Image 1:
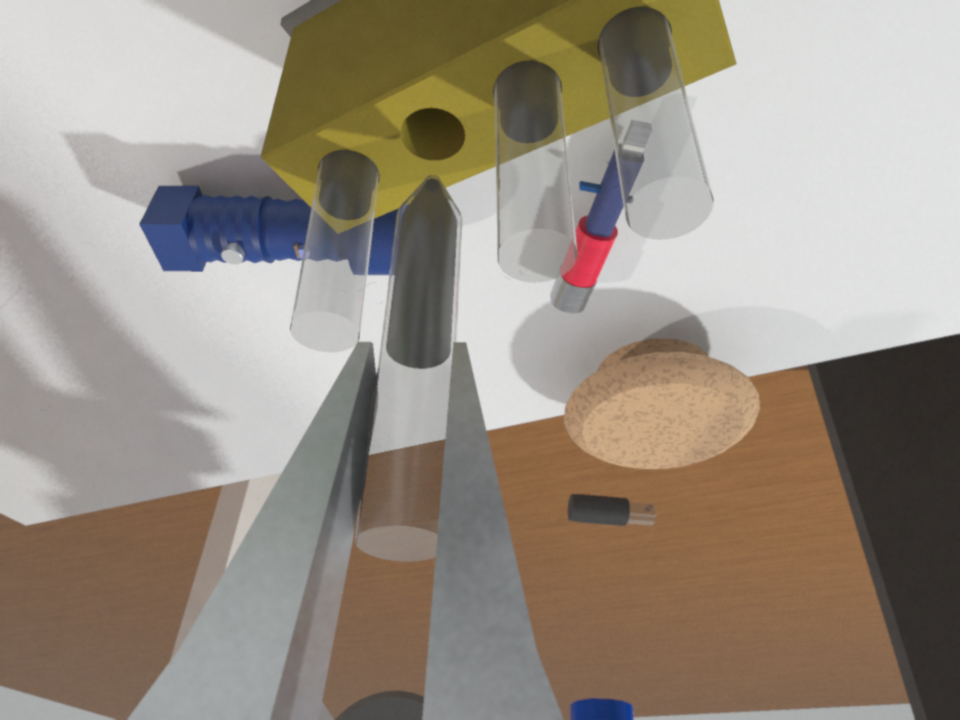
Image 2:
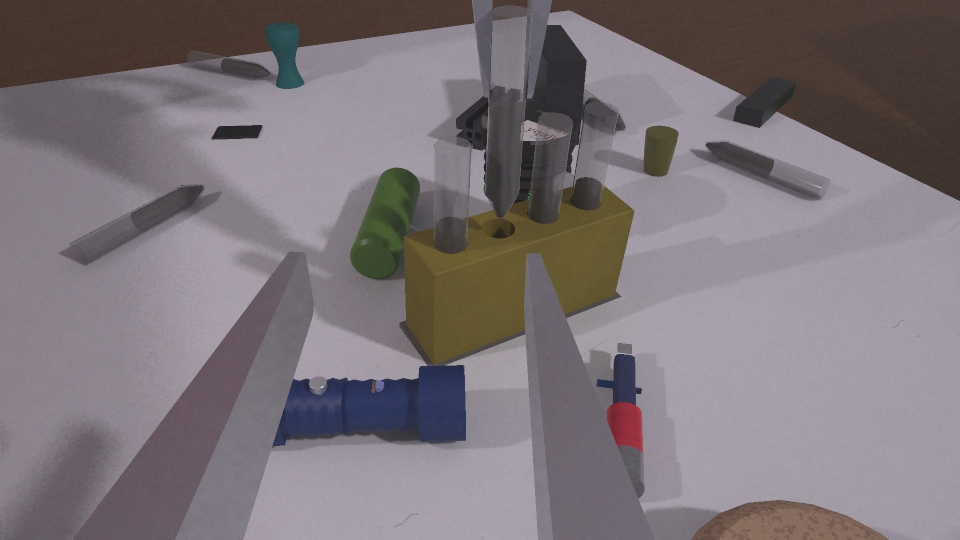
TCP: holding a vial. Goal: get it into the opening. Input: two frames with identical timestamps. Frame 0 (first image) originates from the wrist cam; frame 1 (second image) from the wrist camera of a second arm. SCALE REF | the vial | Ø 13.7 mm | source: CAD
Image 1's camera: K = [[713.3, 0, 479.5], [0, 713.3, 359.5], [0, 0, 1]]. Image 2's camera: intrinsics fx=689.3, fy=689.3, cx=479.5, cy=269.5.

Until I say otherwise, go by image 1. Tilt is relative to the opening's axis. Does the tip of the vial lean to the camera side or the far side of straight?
It leans to the far side, by 2.7°.
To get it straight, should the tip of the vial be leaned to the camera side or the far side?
Lean it 2.7° to the camera side.
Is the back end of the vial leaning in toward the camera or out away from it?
toward
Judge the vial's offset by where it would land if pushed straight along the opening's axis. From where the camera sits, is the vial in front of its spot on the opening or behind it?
behind
